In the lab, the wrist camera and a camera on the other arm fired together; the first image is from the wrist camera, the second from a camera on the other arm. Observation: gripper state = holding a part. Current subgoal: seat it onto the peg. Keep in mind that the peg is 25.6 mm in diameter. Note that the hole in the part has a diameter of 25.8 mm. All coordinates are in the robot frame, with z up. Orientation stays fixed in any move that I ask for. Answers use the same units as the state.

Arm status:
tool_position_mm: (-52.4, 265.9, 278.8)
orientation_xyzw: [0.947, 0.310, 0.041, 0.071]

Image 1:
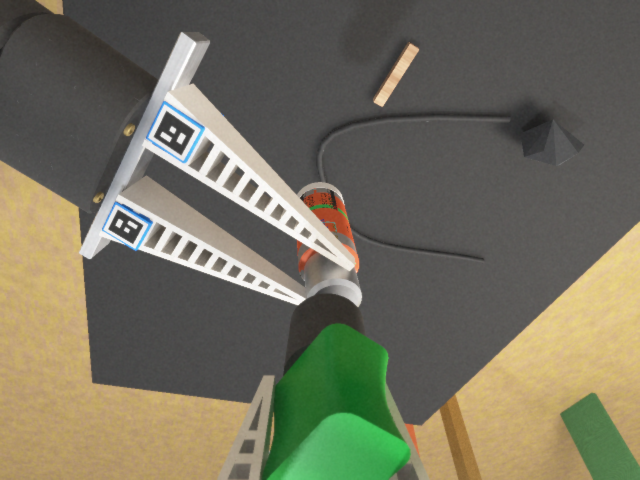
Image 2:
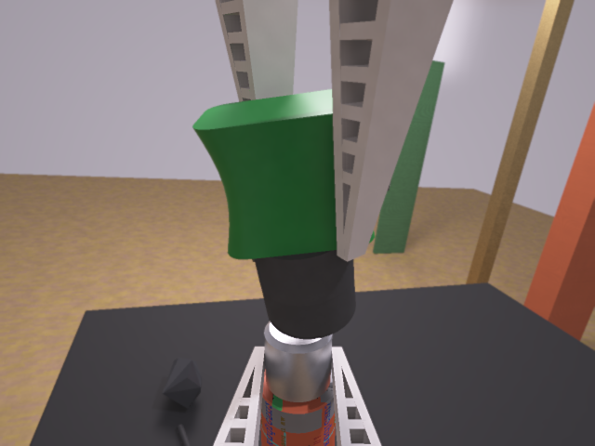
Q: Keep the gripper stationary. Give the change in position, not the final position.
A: (0.0, 0.0, 0.0)
